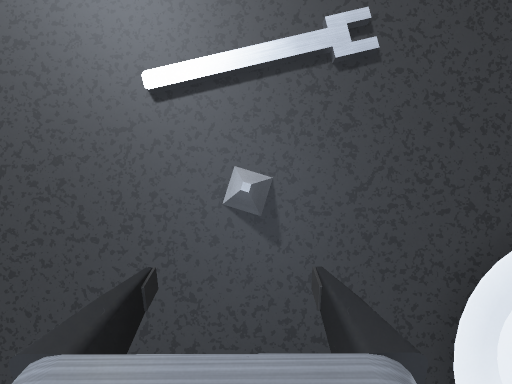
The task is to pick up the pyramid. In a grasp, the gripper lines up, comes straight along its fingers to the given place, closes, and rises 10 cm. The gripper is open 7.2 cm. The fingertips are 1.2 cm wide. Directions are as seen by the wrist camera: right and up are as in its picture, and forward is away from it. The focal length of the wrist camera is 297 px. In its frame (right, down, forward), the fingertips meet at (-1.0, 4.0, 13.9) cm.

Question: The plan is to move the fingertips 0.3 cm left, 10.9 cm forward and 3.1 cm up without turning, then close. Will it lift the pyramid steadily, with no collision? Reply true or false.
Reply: false

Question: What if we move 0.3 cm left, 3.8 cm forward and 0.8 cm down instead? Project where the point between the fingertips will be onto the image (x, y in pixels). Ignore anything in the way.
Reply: (233, 273)

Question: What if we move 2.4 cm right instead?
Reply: (286, 277)

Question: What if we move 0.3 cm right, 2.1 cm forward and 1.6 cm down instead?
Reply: (243, 296)

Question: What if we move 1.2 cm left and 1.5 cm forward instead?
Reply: (213, 269)

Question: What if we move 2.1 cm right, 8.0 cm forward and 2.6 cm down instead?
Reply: (270, 282)

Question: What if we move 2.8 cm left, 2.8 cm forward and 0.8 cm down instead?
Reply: (187, 277)

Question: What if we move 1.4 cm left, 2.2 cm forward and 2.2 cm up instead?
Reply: (211, 224)

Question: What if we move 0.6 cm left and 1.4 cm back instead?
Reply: (219, 287)
